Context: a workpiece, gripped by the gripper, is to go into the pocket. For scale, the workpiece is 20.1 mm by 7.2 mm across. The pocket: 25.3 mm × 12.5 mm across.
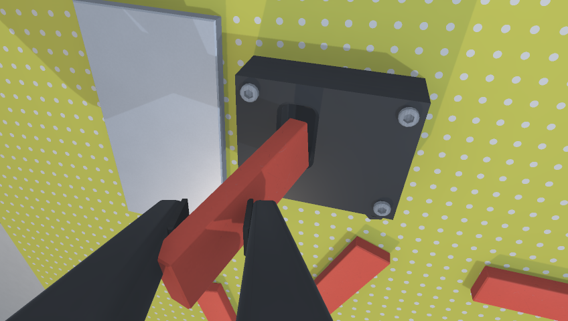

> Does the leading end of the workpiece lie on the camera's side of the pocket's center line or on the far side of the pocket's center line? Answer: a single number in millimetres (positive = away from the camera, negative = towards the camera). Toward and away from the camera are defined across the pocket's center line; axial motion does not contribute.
0

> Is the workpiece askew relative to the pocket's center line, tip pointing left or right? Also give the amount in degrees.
Right, 15.5 degrees

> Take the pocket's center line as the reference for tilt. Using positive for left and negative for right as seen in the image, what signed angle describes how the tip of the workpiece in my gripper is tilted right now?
-15.5°

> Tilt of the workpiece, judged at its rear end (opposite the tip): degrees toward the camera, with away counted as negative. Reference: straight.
-11.2°

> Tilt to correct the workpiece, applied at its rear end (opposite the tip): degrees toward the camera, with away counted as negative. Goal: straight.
11.2°

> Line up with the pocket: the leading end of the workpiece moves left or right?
Left

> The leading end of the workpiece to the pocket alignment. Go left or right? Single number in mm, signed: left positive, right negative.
+2

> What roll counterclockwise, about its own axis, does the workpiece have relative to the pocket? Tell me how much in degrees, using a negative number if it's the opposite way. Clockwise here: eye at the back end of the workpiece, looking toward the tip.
+5.0

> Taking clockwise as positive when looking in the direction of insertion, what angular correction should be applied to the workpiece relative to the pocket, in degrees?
5.0°

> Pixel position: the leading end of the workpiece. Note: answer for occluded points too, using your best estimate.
(300, 142)

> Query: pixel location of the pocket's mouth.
(295, 137)

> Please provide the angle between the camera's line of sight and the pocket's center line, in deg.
33.2 degrees

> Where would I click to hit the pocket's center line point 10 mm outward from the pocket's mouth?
(289, 152)

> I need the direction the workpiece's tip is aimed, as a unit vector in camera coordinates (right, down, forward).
[0.52, -0.57, 0.63]

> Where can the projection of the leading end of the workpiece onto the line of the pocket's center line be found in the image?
(294, 140)

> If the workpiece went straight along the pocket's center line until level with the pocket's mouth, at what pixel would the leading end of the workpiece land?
(301, 139)

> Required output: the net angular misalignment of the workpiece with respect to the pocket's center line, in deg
19.0 degrees
